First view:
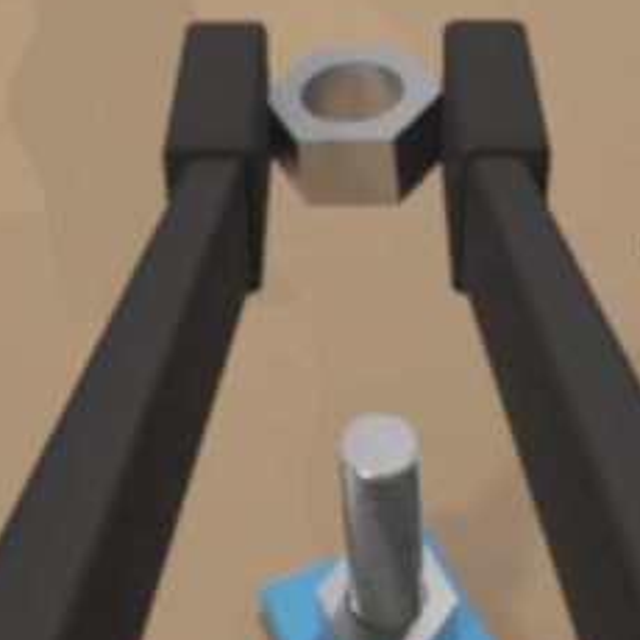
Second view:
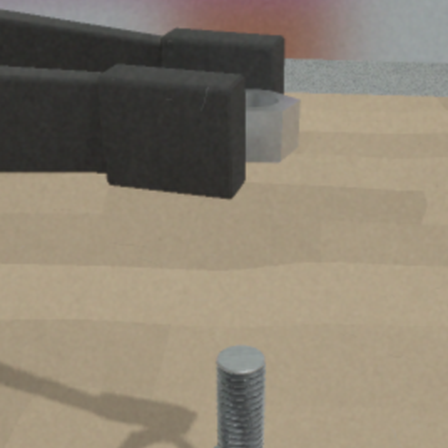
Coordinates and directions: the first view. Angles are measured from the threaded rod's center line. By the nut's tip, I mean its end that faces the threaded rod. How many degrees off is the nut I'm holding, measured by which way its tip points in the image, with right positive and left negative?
2.8°
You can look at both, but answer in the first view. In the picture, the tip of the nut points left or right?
right
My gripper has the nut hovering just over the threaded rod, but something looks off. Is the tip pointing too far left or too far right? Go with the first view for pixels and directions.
Too far right.
